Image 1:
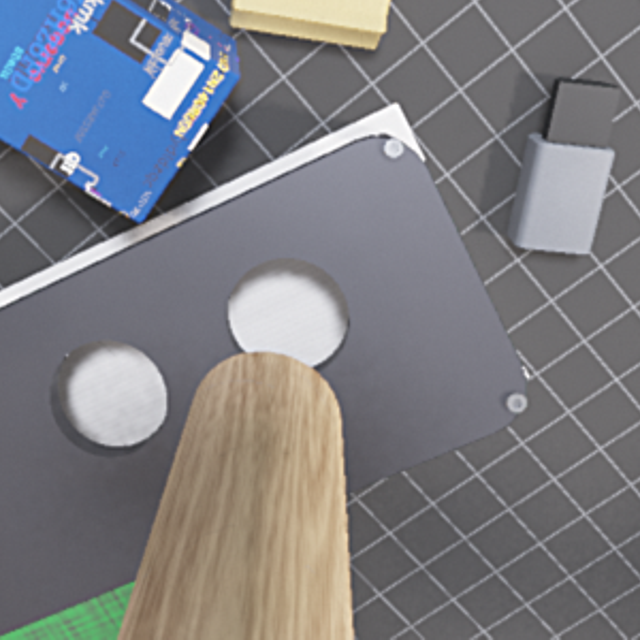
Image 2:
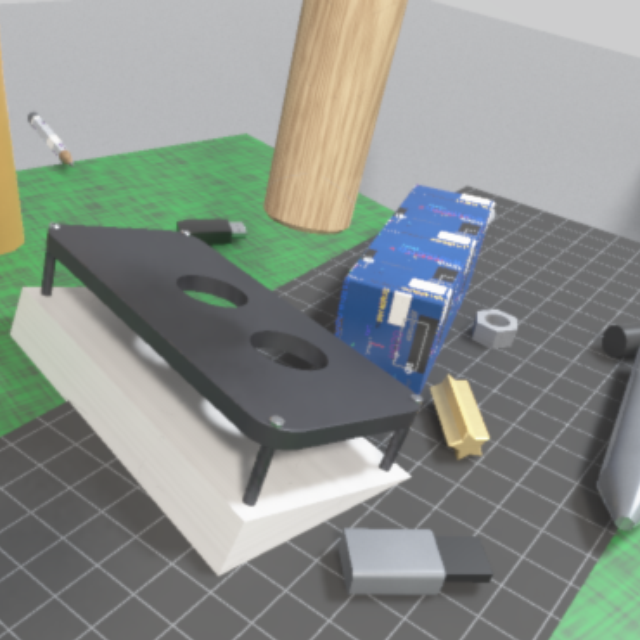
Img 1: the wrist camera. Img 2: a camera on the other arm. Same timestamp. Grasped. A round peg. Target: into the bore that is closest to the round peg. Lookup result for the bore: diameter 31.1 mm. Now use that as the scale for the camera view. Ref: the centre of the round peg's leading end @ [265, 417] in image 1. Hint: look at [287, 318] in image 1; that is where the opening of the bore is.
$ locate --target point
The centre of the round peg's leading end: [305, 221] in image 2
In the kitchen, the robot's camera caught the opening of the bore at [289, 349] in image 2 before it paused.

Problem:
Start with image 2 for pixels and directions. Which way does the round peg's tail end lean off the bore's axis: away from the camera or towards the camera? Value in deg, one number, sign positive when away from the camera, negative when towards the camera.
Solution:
-2

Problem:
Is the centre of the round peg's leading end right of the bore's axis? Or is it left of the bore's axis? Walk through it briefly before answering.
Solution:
Tip at [305, 221], bore at [289, 349]
Gap along the axis ≈ 46.2 mm
Pushed straight in, it lands at [266, 342]
Its miss has a component of 23.6 px left
Scale that way ≈ 2.66 px/mm
Offset = 23.6 / 2.66 = 8.9 mm
So: Left

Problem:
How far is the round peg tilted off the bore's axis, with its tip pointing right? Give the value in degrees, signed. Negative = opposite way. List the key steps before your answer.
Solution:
Tip at [305, 221]
50 mm back along its center line: [342, 55]
If it were straight, that would be at [356, 59]
The difference has a component of 14.2 px left
At about 3.3 px/mm, that's 14.2 / 3.3 = 4.3 mm
Its tail end leans asin(4.3 / 50) = 5° that way, so its tip points right
So: 5
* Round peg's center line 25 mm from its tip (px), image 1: [257, 483]
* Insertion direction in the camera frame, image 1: [0.12, -0.07, 0.99]
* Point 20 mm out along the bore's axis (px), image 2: [305, 300]
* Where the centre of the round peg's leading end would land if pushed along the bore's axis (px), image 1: [275, 351]
